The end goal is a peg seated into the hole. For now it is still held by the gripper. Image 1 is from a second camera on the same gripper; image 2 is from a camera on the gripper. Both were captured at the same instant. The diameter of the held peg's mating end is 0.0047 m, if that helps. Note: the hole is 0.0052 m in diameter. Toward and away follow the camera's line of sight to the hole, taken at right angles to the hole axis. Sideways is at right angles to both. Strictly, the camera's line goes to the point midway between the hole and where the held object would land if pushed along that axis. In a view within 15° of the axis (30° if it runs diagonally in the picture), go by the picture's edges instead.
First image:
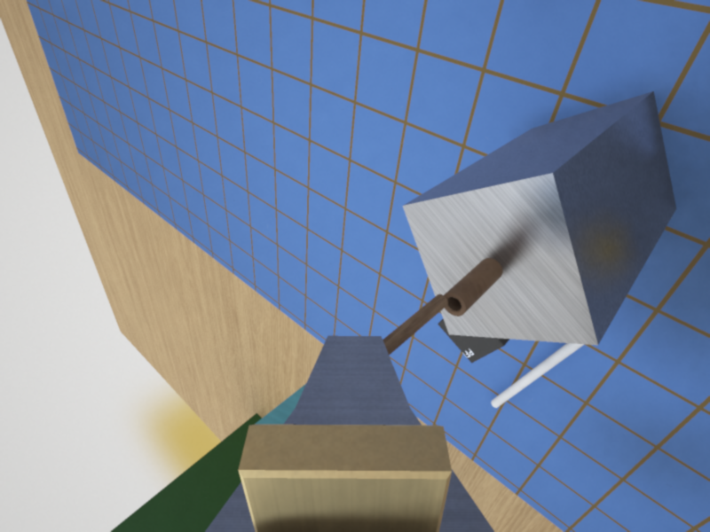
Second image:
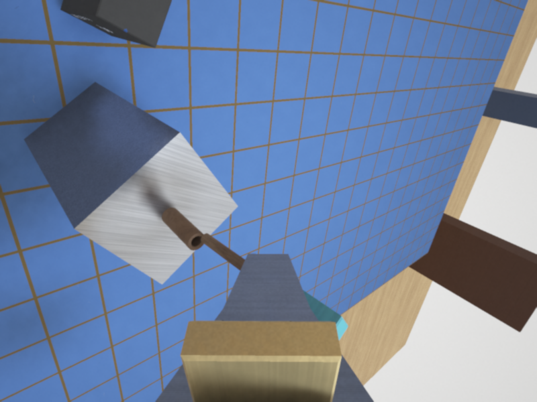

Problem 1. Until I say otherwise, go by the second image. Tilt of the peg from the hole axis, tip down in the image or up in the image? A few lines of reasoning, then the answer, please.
Tip at (205,238)
50 mm back along its center line: (286,296)
If it were straight, that would be at (279,307)
The difference has a component of 12.5 px up in the image
At about 2.9 px/mm, that's 12.5 / 2.9 = 4.3 mm
Its tail end leans asin(4.3 / 50) = 5° that way, so its tip points down in the image
Final answer: Down
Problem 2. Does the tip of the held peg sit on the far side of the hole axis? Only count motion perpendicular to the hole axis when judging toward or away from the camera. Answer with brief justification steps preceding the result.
The second image: tip at (205,238), hole at (196,241)
The first image: tip at (442,300), hole at (453,304)
Let g be the gap along the axis, d the offset away from the second image's camera, and s the offset downward in the second image
s ≈ -3.7 mm
In the second image it looks 1.5 mm out along the axis: 0.7 g + 0.71 d + 0.01 s = 1.5
In the first image it looks 1.7 mm out along the axis: 0.71 g - 0.4 d - 0.58 s = 1.7
Solving: g = 0.4 mm, d = 1.8 mm
Final answer: Yes
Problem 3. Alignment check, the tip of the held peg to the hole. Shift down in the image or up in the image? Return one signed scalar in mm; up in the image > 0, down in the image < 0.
-3.7
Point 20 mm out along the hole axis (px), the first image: (418,337)
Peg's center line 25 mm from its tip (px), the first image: (392,342)
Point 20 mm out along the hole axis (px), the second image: (221,266)
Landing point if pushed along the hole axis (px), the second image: (204,237)
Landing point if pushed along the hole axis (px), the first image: (442,299)
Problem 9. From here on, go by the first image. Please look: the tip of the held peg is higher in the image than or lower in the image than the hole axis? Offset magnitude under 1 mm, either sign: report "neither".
Higher
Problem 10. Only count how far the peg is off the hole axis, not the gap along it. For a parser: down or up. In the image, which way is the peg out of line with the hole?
up
